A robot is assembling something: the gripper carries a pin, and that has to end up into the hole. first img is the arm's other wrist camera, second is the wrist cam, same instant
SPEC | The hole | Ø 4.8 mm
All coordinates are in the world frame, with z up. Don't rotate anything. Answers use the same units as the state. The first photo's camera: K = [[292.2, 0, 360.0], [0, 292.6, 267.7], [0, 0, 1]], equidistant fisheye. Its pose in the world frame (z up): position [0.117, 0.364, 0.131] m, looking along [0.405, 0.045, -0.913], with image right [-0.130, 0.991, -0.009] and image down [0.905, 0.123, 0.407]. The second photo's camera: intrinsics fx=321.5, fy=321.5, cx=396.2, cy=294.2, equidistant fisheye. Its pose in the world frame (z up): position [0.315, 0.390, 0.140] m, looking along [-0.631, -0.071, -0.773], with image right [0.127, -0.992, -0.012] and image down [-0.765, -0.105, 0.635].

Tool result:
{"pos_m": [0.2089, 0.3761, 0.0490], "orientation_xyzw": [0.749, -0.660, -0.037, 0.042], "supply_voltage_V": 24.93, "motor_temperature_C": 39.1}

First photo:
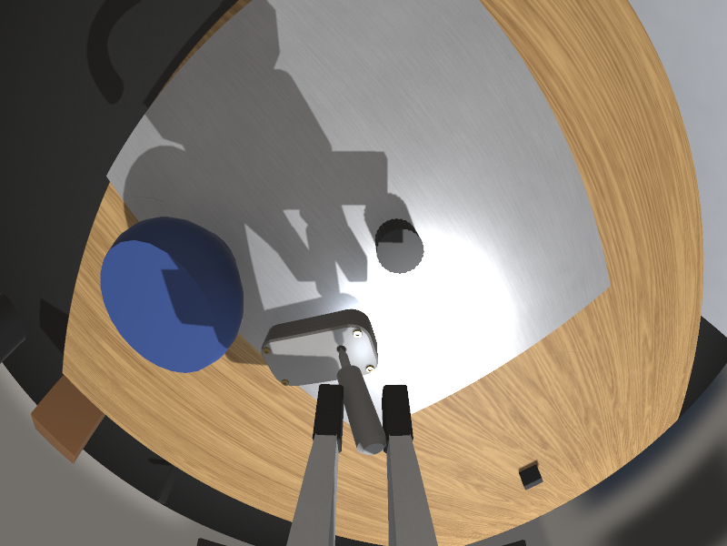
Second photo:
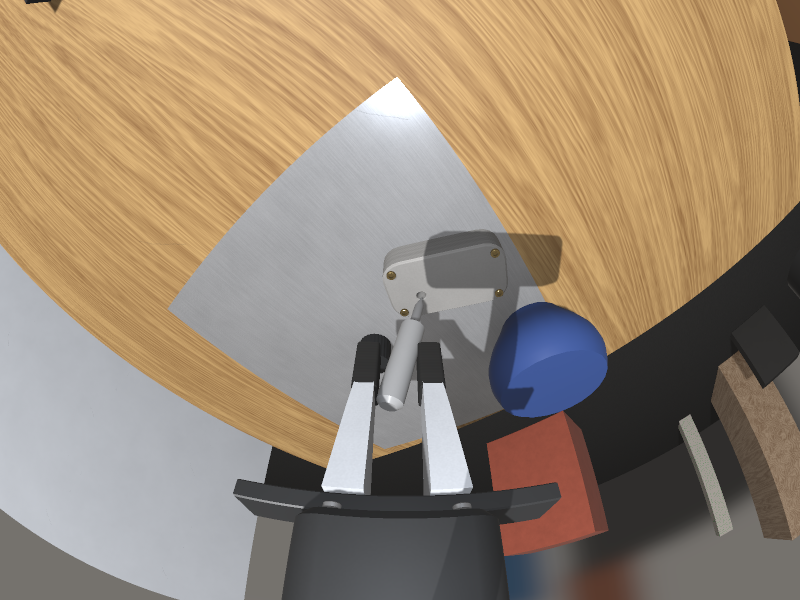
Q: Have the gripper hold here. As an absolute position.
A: [0.2089, 0.3761, 0.0490]
